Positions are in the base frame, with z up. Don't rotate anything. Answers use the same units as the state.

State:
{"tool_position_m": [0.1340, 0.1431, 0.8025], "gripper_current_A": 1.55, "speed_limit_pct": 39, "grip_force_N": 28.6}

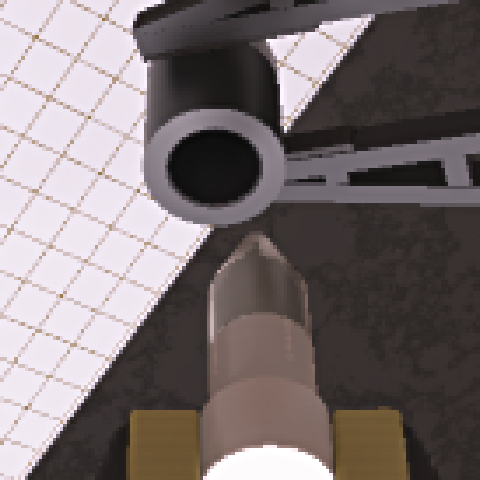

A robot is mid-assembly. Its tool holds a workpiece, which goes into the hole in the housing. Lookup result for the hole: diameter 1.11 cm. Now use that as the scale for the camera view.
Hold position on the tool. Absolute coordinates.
[0.1340, 0.1431, 0.8025]
